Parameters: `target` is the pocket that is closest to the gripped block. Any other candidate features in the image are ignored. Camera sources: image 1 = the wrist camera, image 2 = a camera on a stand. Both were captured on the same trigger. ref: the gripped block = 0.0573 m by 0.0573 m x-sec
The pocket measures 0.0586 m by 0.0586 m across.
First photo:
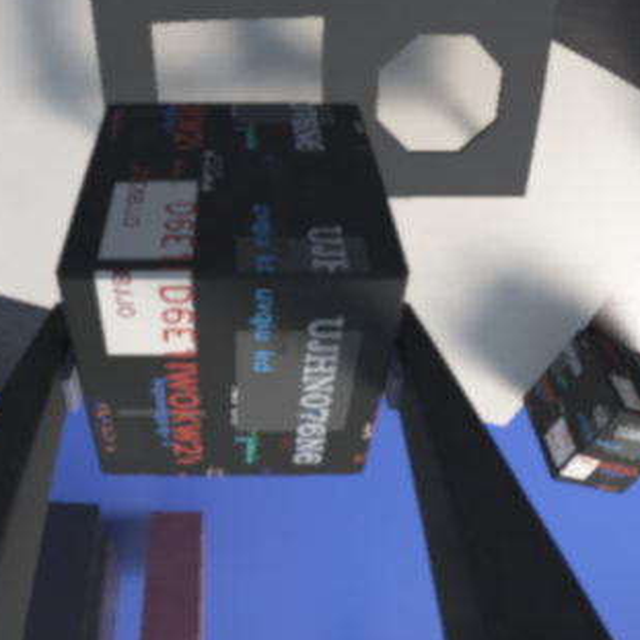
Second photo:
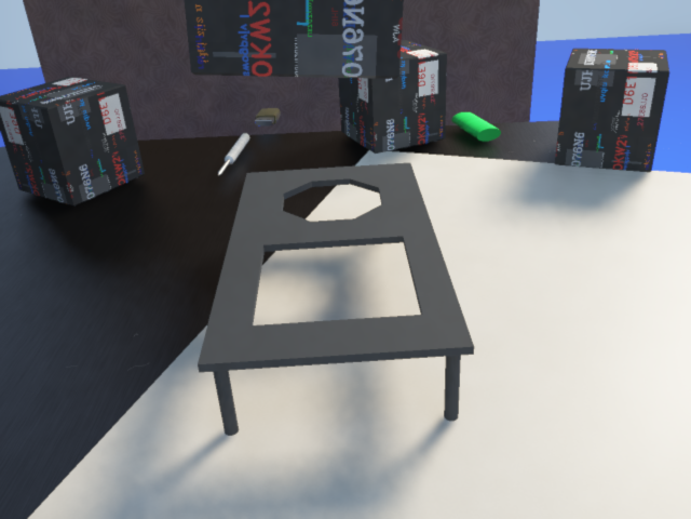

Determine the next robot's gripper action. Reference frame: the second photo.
Swing the gripped block's back end 4° left, pivoting on its leading end. Turn it 2° counterclockwise, as seen from its back end. Shift the gripped block 5 mm right and 2 mm away from the camera. Then push it straight in.
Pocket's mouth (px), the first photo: (240, 98)
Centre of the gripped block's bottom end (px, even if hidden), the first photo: (232, 203)
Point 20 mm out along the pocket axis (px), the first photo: (240, 121)
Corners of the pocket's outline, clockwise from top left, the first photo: (150, 24), (323, 17), (321, 168), (165, 174)
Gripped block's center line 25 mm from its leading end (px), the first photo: (232, 266)
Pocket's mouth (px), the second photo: (334, 276)
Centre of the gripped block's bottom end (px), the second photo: (302, 55)
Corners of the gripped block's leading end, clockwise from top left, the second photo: (228, 36), (386, 39), (395, 78), (195, 74)
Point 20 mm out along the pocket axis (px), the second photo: (331, 228)
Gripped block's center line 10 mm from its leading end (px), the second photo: (301, 21)
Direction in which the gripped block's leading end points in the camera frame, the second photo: [-0.02, 0.87, 0.49]
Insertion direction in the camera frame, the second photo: [0.05, 0.87, 0.49]
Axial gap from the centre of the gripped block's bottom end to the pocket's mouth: 83 mm
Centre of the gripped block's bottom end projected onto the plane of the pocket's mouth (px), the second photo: (320, 280)
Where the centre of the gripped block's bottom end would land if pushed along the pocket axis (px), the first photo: (232, 85)

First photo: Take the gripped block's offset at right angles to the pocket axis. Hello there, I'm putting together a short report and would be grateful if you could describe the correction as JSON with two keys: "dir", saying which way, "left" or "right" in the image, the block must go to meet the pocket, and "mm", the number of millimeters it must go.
{"dir": "right", "mm": 3}
